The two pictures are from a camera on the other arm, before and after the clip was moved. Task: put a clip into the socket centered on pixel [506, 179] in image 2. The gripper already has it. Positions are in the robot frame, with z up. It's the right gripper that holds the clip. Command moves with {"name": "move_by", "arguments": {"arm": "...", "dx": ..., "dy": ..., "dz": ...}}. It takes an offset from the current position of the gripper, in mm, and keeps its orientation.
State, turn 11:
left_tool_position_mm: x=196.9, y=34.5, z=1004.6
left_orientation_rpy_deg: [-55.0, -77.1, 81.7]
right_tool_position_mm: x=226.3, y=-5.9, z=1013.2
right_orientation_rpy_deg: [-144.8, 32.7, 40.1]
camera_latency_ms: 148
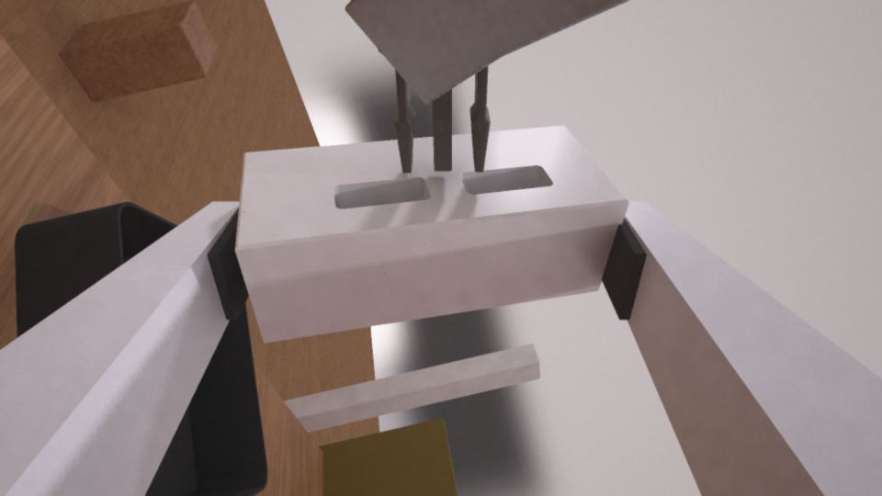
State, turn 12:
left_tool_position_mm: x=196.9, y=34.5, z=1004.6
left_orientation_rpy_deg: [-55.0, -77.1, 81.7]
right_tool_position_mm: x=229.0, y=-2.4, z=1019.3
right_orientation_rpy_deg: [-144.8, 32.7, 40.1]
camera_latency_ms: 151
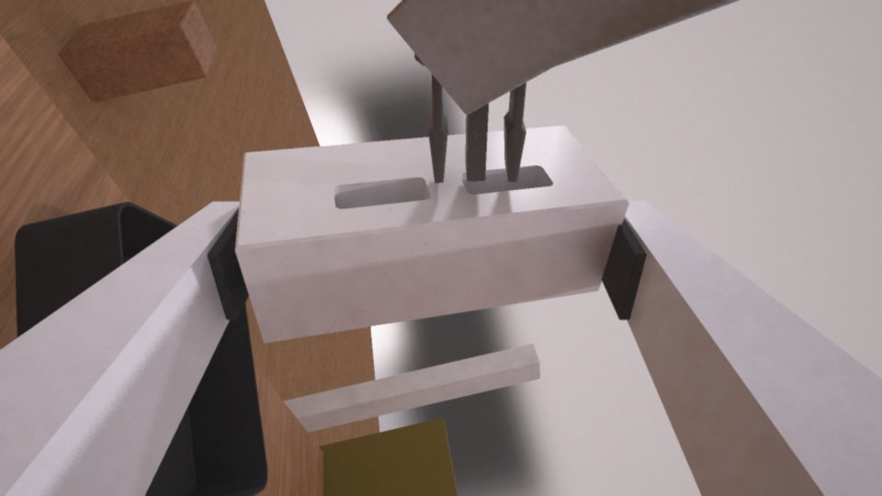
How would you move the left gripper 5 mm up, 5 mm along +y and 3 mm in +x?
{"name": "move_by", "arguments": {"arm": "left", "dx": 3.0, "dy": 5.0, "dz": 5.0}}
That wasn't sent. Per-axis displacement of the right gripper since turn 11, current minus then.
x=2.7, y=3.5, z=6.1
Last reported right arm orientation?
[-144.8, 32.7, 40.1]
